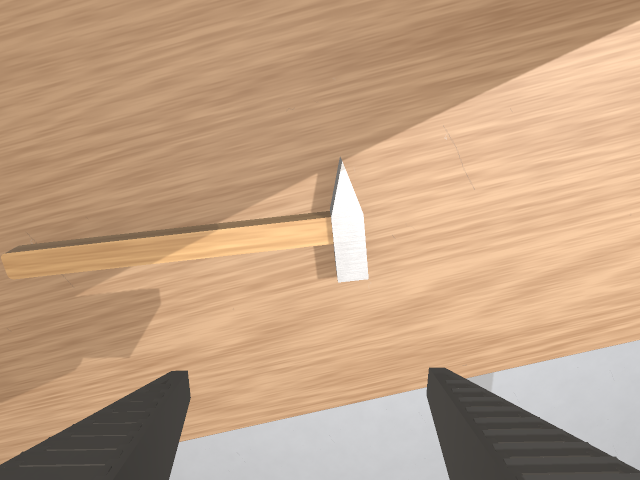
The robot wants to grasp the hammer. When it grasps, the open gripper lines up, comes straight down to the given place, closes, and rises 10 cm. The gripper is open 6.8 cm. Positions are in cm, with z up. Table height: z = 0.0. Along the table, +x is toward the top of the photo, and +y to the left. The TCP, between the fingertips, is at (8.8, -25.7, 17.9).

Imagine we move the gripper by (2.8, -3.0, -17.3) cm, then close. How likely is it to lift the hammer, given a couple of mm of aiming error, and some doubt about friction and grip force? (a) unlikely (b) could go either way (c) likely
c

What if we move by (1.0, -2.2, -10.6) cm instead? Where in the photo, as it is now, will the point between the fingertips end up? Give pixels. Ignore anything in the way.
(352, 233)
